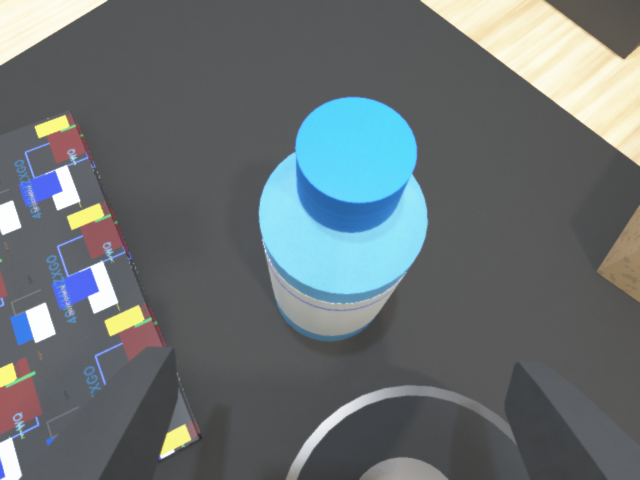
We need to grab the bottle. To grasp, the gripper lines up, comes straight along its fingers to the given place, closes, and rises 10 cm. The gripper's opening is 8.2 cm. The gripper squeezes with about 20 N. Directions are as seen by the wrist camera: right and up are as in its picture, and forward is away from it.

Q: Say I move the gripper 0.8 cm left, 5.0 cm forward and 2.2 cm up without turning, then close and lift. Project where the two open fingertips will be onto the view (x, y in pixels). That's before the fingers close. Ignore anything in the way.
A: (196, 269) and (430, 279)

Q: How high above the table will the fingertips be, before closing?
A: 5.4 cm

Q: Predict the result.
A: It's held firmly, and lifts cleanly.
